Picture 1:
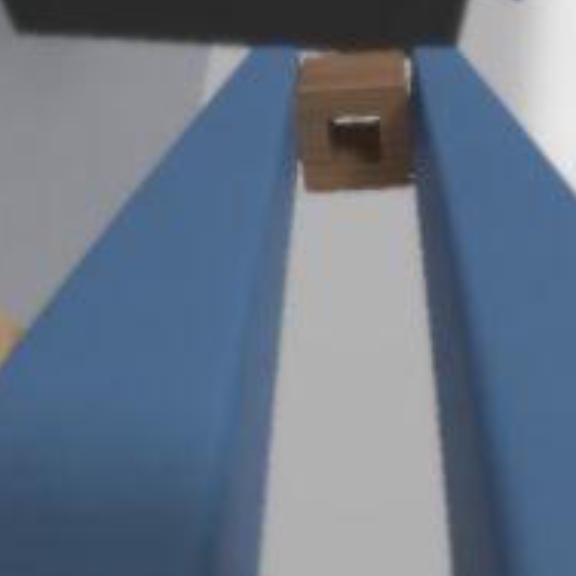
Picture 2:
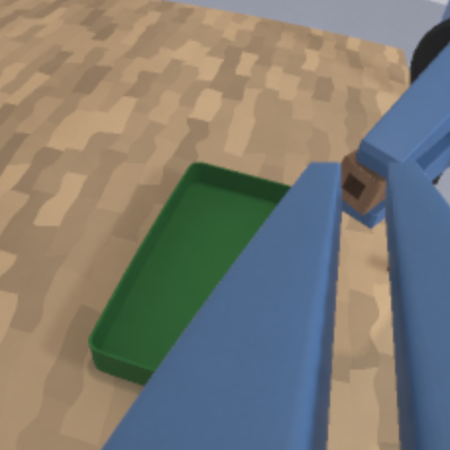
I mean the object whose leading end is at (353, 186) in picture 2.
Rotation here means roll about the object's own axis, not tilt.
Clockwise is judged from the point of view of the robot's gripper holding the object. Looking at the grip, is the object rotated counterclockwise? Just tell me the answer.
Yes
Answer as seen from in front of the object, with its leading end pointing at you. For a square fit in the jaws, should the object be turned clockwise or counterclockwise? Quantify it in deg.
Counterclockwise, 4 degrees
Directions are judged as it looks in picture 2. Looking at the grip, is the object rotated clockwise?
Yes
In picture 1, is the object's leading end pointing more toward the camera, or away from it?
Away
